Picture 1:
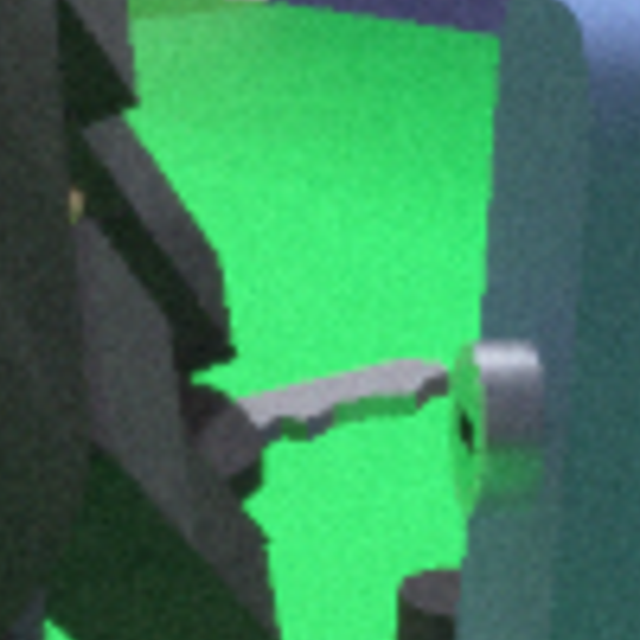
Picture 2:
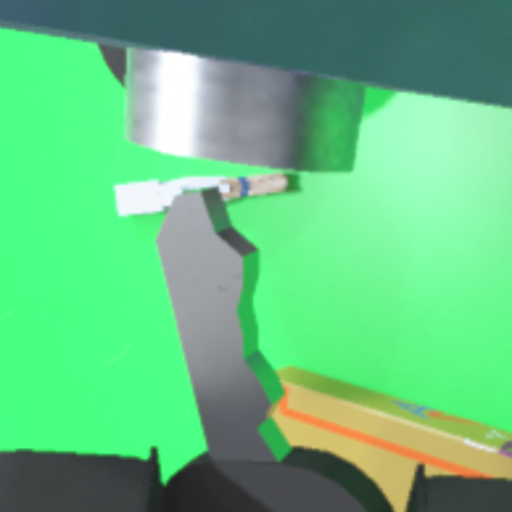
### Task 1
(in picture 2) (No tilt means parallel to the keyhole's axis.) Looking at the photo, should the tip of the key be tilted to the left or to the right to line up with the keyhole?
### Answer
To the right.
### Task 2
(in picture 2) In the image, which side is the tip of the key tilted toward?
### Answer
Left
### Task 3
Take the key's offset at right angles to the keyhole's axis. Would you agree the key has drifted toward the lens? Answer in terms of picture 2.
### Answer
Yes
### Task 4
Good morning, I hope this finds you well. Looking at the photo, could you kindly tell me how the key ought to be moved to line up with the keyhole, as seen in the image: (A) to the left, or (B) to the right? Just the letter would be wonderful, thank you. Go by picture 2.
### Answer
B
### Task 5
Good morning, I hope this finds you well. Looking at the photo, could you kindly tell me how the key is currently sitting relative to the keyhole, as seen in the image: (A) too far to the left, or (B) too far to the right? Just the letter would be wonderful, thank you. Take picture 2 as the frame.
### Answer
A
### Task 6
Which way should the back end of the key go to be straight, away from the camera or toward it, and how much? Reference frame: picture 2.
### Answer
Away from the camera, 2 degrees.
